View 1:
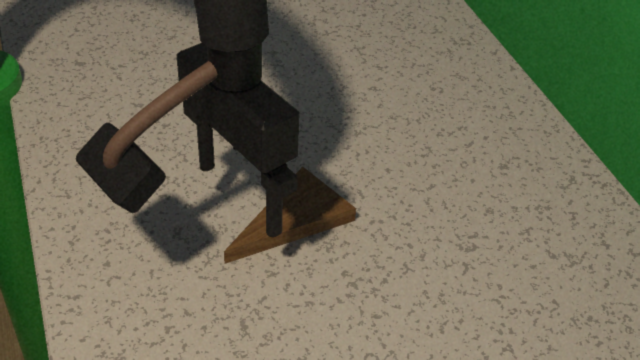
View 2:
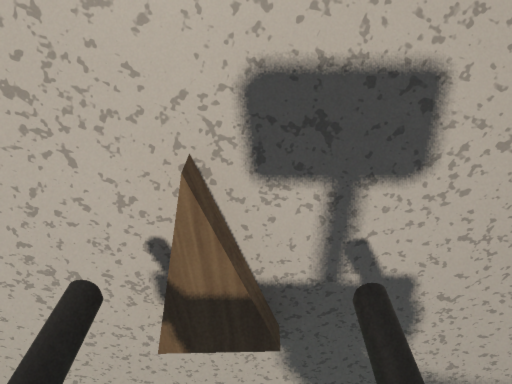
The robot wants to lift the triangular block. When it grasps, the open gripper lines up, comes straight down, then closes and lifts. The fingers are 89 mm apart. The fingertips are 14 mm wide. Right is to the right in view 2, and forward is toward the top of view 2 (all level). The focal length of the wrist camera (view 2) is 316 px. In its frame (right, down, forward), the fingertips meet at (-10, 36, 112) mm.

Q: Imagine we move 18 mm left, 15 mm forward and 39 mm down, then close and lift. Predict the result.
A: It's held firmly, and lifts cleanly.

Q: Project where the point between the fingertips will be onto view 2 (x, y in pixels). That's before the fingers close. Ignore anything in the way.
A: (190, 197)
